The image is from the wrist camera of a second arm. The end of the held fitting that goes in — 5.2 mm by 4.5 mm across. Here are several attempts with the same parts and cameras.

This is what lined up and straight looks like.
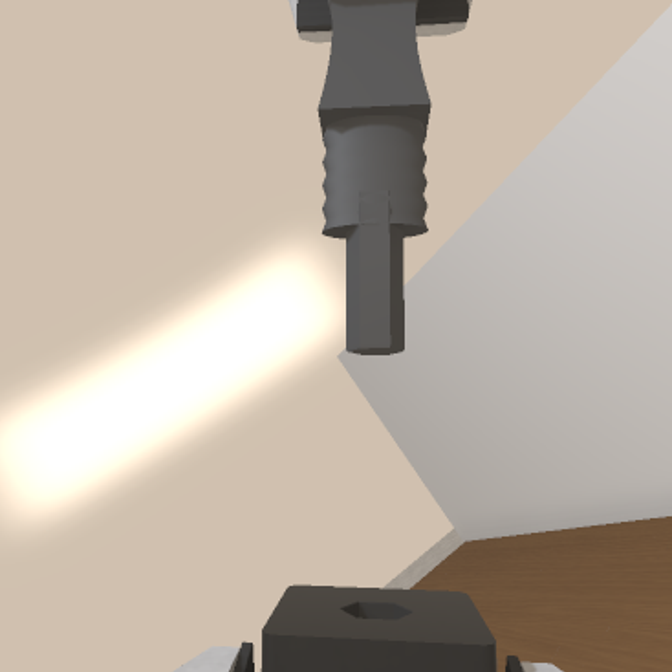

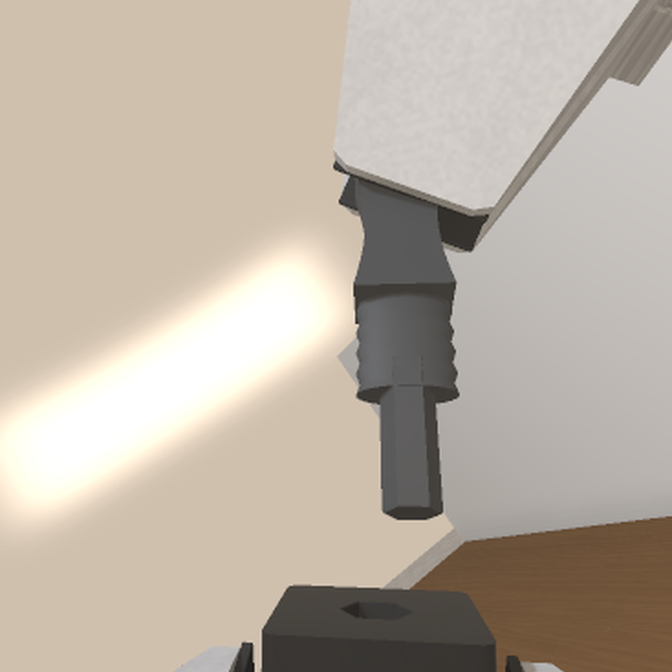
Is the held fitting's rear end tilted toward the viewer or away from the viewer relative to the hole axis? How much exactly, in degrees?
21° away
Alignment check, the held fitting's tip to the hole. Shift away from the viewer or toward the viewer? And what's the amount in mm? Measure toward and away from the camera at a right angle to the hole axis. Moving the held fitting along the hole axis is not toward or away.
0 mm
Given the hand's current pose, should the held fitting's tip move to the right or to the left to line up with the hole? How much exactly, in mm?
3 mm left
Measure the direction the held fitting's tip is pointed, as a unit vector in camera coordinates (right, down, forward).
[-0.04, 0.86, -0.51]

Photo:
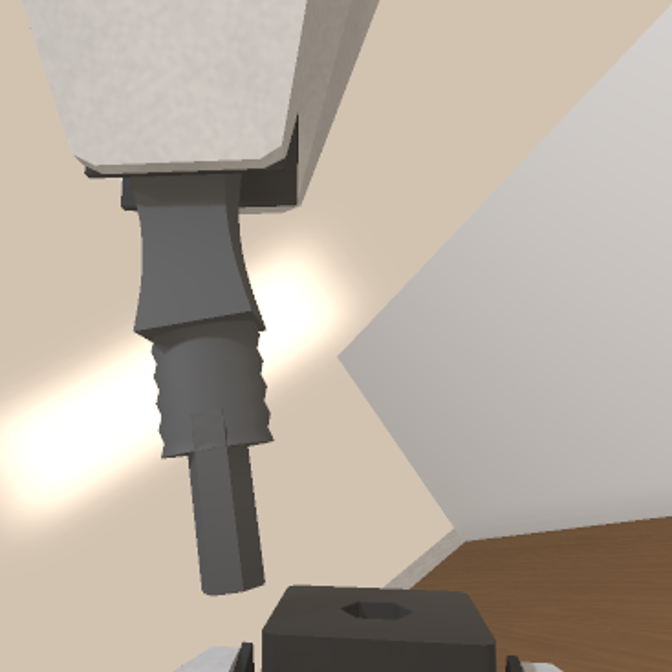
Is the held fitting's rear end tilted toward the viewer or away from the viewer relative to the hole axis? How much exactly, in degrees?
4° away
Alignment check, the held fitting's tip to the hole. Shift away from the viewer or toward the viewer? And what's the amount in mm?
3 mm away
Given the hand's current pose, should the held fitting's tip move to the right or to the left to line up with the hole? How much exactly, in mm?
12 mm right
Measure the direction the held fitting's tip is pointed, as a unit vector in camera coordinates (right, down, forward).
[0.15, 0.96, -0.22]

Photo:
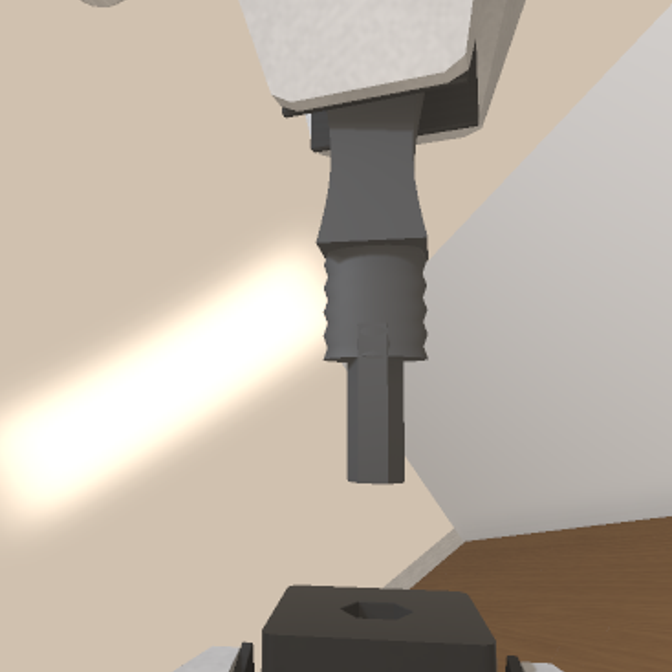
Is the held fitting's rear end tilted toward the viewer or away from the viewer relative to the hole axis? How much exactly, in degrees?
0°
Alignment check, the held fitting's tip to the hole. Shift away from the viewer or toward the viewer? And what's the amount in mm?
2 mm toward
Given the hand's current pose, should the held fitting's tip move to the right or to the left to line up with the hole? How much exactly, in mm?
0 mm
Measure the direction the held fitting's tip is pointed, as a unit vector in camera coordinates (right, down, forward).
[-0.01, 0.99, -0.16]

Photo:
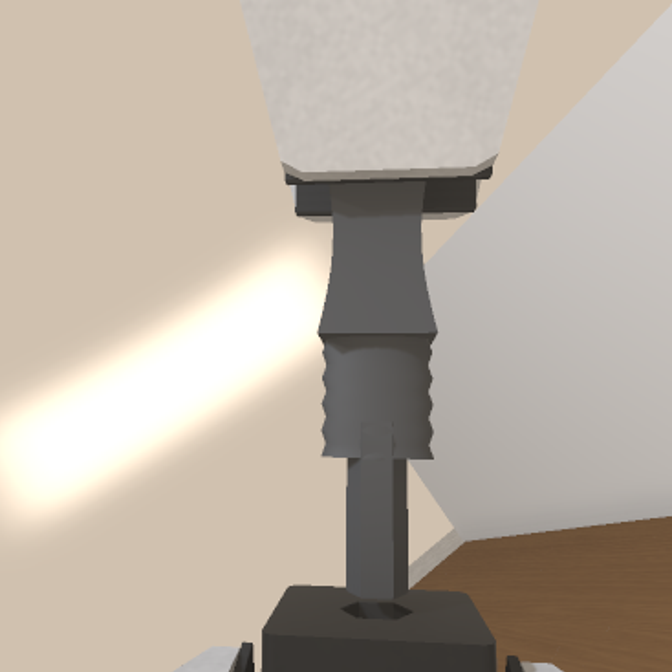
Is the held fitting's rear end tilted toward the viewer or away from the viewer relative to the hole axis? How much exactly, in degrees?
0°
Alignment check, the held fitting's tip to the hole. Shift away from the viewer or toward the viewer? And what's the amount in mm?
0 mm
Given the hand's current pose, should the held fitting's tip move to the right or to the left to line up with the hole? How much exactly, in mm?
0 mm
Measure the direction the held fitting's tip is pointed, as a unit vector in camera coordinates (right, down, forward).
[-0.02, 0.99, -0.16]

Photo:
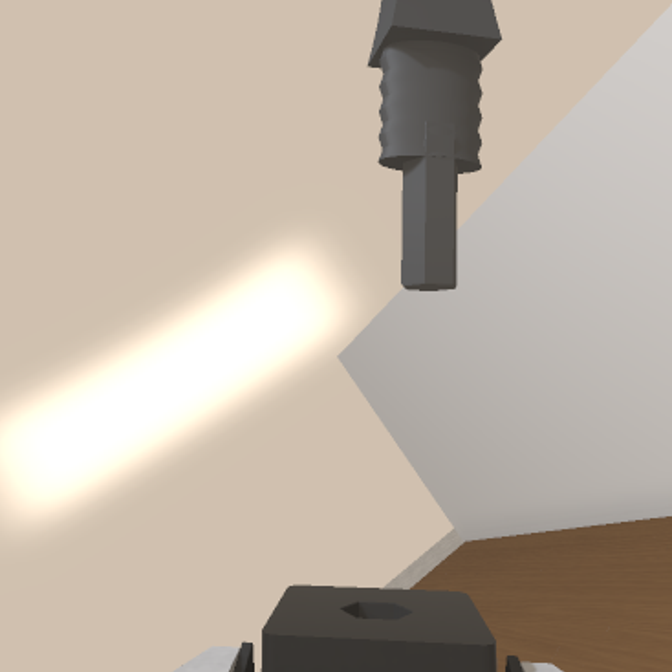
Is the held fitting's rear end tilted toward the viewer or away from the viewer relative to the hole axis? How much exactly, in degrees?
6° toward
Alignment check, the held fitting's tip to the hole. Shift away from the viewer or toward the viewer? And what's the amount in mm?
0 mm
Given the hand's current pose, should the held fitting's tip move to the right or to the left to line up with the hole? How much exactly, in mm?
5 mm left
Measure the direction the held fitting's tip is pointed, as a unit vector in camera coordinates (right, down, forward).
[-0.02, 1.00, -0.06]

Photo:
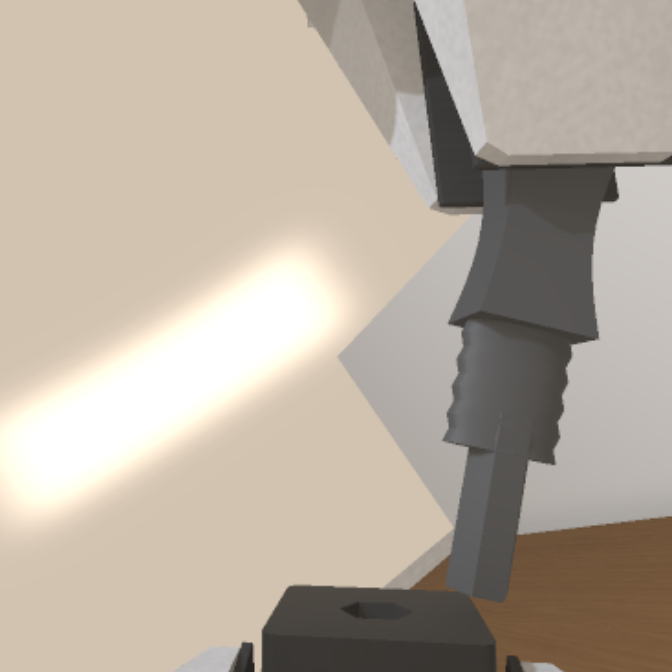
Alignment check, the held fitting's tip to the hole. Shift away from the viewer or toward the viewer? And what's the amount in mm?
2 mm away
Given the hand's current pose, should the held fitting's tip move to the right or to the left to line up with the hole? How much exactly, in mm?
8 mm left
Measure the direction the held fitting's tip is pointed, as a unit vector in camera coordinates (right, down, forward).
[-0.21, 0.97, -0.15]

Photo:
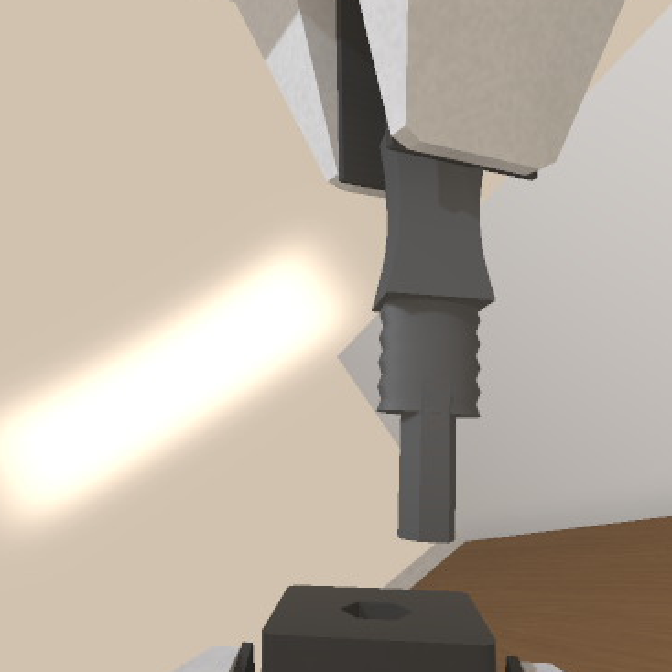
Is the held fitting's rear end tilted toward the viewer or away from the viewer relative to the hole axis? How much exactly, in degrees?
3° away
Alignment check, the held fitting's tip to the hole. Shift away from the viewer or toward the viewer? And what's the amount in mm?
3 mm toward
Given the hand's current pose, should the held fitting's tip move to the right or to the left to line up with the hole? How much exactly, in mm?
4 mm left
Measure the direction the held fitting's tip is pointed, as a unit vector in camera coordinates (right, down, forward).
[-0.06, 0.98, -0.21]
